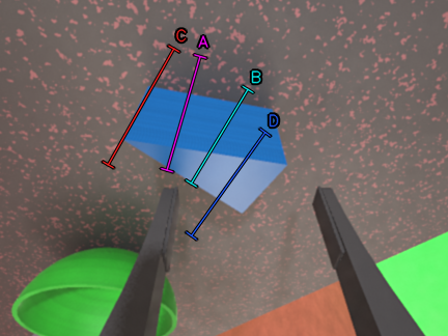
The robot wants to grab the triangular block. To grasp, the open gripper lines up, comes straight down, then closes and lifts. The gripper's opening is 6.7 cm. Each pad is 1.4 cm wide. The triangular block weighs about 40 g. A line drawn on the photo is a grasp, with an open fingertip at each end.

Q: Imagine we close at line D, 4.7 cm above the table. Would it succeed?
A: No
